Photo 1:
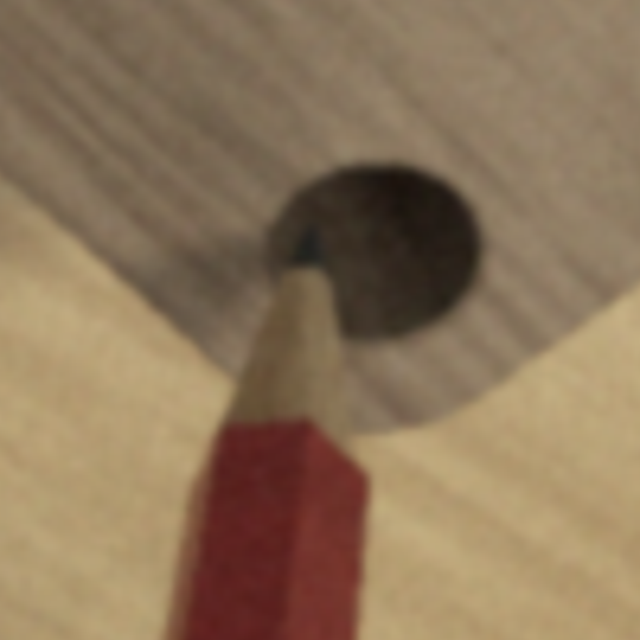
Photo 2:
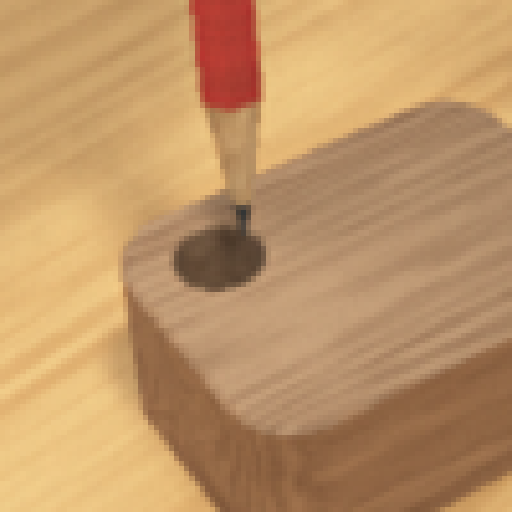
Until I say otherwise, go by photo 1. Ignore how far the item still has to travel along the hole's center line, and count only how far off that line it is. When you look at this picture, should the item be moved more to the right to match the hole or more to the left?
right

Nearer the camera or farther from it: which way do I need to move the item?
Farther from it.

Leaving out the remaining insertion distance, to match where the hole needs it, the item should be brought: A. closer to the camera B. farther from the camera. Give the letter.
B

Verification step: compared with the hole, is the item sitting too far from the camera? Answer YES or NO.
NO

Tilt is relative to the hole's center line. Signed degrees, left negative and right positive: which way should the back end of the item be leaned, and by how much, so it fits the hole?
+9°
